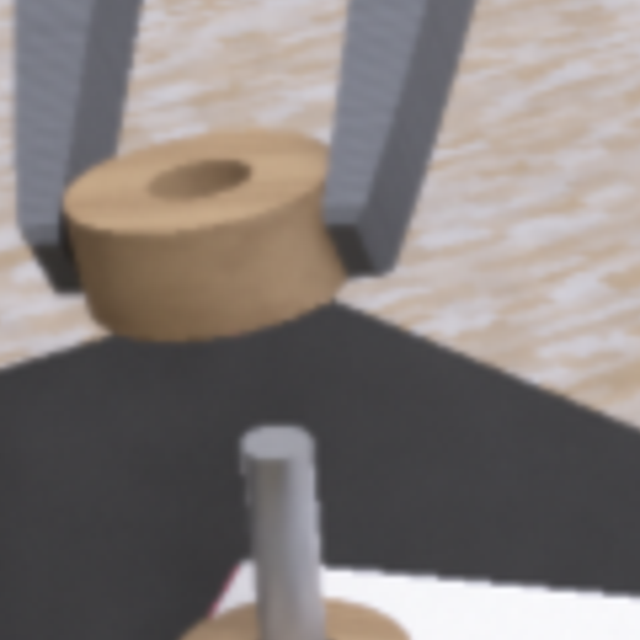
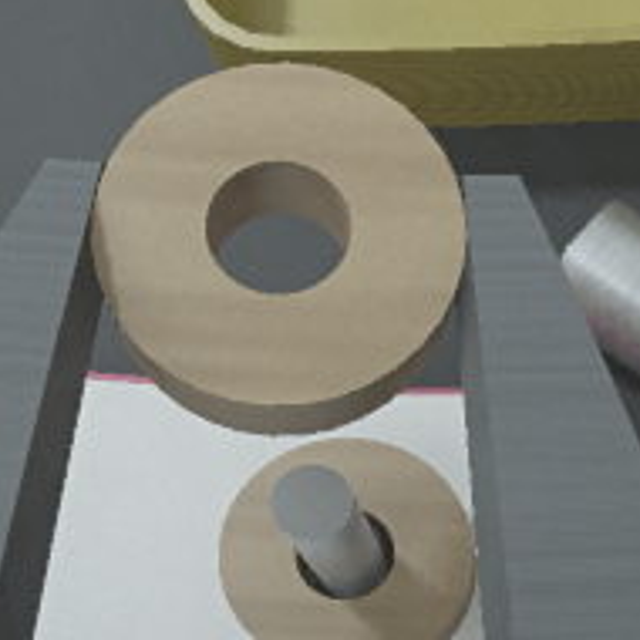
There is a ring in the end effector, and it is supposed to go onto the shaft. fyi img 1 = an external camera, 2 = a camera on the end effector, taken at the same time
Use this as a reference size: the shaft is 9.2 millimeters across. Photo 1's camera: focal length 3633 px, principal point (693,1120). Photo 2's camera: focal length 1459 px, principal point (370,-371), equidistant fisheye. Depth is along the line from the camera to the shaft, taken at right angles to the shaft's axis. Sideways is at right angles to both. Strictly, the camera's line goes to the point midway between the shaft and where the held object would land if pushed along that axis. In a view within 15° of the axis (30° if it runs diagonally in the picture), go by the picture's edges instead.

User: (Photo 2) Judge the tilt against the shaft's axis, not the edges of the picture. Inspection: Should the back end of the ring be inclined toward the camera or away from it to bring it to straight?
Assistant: The back end should be inclined 5.9° away from the camera.
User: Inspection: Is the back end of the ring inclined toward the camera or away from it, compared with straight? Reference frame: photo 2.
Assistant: The back end is inclined 5.9° toward the camera.
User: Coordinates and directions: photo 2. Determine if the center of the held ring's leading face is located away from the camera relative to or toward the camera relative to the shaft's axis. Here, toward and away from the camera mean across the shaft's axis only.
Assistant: Away
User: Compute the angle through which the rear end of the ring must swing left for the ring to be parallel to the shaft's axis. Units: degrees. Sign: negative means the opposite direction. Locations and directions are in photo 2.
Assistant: 5.3
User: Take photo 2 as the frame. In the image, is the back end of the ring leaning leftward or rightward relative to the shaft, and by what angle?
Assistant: Rightward, 5.3°
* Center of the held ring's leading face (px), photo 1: (222,287)
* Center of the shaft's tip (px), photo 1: (276,442)
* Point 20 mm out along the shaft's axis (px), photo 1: (264,302)
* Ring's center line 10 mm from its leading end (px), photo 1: (205,209)
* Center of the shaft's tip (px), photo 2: (311,502)
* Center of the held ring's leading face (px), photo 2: (281,274)
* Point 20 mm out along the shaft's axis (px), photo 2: (285,460)
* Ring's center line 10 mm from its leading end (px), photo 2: (279,240)
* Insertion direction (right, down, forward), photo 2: [0.09, 0.72, 0.68]
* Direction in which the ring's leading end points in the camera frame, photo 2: [-0.03, 0.69, 0.72]
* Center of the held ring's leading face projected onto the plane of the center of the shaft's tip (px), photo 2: (319,366)
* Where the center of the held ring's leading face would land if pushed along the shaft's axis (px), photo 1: (242,503)
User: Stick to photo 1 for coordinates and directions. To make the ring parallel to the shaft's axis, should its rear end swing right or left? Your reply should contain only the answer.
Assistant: Right
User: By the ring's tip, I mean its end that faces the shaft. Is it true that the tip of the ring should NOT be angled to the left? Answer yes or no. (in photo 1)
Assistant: no
